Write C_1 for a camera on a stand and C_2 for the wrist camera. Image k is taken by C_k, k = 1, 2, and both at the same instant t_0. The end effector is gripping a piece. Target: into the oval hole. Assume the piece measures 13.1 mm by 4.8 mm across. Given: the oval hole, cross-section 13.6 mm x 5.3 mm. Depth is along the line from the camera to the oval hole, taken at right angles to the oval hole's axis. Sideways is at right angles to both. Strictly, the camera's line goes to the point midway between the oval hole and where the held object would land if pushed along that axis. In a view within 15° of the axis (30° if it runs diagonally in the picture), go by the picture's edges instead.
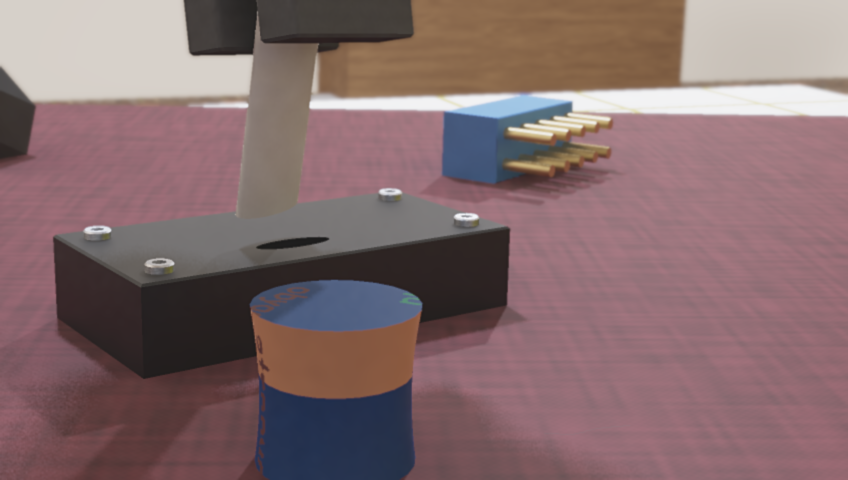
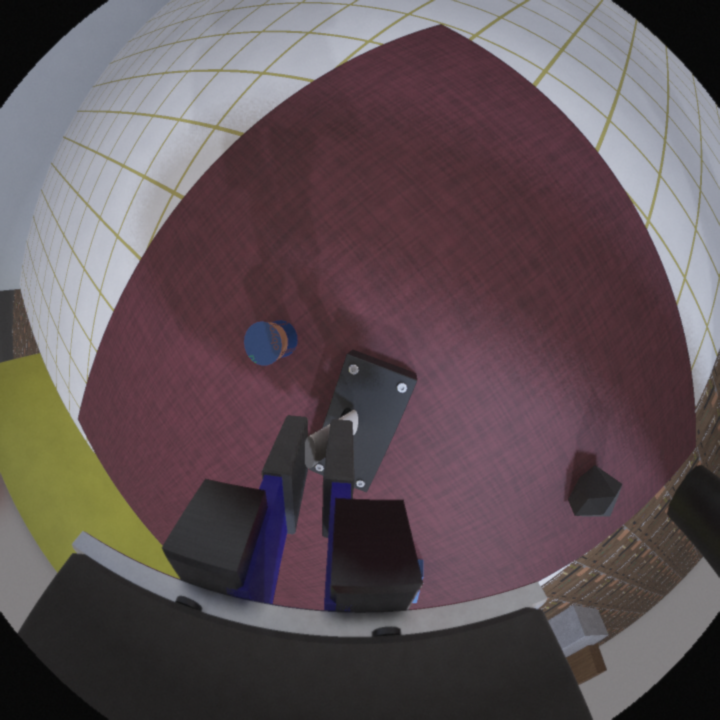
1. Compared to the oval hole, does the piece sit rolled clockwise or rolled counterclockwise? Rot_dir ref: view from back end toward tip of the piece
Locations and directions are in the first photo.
counterclockwise

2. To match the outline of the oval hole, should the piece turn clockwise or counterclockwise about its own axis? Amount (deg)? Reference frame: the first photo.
clockwise, 14 degrees

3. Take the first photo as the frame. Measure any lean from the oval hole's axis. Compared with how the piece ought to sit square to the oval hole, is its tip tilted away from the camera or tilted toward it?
Away from the camera

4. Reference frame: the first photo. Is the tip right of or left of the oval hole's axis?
left

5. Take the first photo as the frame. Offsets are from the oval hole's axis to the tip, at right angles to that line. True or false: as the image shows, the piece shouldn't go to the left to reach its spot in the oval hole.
True

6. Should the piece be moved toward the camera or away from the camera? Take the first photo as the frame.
toward the camera

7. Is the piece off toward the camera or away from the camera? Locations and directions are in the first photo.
away from the camera

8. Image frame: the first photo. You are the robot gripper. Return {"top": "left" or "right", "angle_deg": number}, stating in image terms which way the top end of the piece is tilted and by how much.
{"top": "right", "angle_deg": 7}

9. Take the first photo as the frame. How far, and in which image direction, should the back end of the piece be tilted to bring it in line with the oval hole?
7° to the left
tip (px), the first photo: (267, 208)
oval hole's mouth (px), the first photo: (293, 243)
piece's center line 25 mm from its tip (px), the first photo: (284, 64)
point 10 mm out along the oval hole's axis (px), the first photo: (293, 183)
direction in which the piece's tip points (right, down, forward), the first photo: [-0.16, 0.88, 0.44]
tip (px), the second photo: (353, 423)
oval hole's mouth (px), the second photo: (344, 419)
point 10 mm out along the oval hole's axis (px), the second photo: (340, 427)
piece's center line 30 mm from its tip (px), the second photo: (320, 445)
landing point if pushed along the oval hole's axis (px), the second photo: (355, 418)
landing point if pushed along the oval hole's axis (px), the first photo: (267, 238)

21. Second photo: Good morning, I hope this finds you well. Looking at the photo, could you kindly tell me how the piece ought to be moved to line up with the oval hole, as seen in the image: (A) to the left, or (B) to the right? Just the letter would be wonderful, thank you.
A

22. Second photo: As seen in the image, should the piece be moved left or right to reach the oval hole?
Left
